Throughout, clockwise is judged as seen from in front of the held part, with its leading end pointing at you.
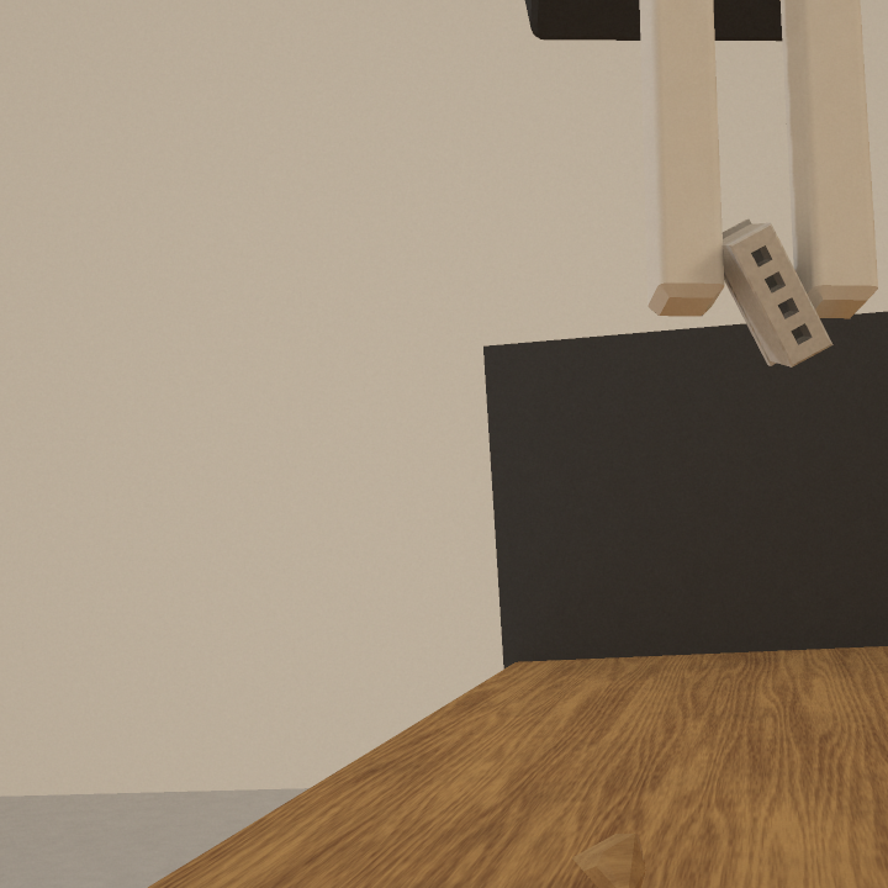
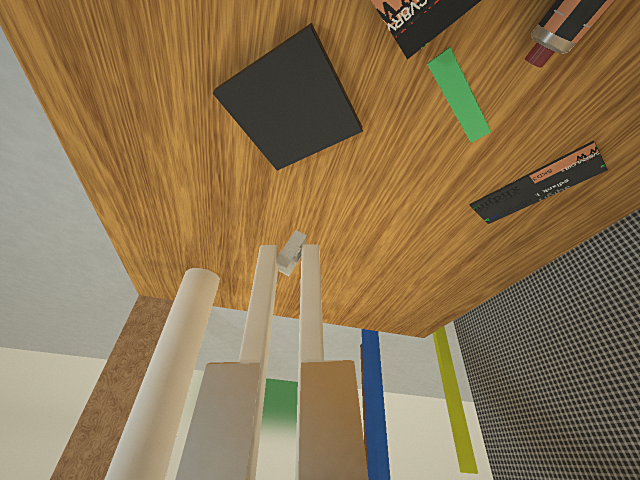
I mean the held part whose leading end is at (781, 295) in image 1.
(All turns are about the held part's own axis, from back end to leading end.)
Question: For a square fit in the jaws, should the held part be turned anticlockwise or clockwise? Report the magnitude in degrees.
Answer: 29 deg clockwise
